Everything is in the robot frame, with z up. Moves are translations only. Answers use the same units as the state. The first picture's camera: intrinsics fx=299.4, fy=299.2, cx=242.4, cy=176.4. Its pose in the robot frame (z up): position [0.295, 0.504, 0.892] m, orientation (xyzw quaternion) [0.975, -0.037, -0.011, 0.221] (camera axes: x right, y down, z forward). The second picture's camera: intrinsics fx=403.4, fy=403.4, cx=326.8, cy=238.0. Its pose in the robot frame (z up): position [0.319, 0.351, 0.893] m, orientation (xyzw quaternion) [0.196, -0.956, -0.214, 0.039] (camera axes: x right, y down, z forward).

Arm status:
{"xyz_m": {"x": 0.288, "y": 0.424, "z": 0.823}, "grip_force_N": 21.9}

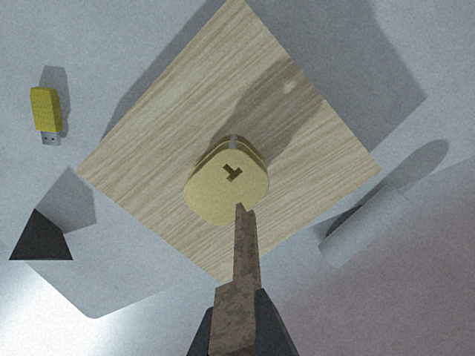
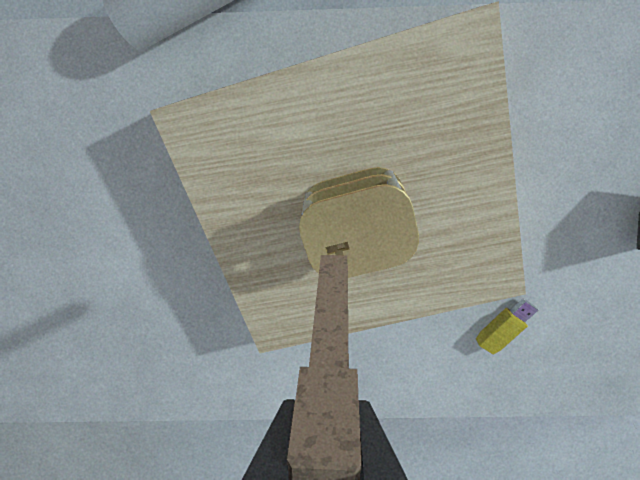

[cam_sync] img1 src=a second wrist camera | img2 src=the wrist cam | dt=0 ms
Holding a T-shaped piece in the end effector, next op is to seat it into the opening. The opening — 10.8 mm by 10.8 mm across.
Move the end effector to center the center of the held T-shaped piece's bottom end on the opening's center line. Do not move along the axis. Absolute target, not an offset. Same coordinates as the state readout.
{"x": 0.281, "y": 0.433, "z": 0.823}
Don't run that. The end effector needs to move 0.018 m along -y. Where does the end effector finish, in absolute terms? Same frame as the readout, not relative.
{"x": 0.288, "y": 0.406, "z": 0.823}
